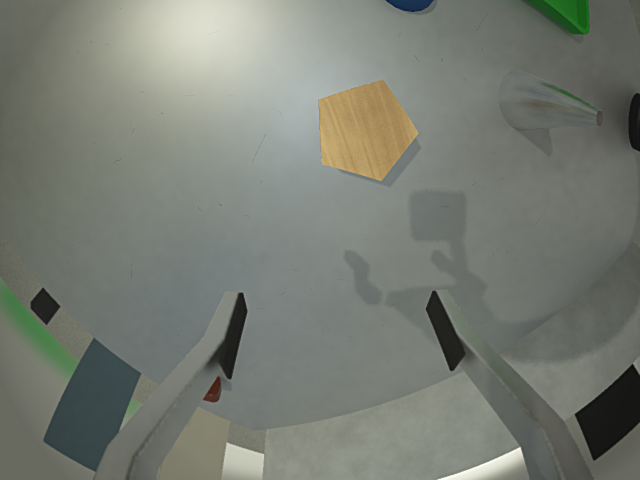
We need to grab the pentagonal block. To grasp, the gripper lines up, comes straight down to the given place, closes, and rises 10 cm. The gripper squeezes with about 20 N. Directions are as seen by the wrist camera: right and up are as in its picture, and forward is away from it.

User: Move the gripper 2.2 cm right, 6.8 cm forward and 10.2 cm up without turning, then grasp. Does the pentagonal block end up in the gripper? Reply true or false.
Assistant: true

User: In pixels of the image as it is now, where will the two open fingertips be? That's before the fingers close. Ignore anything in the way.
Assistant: (309, 125) and (411, 131)

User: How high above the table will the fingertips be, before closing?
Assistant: 1.1 cm
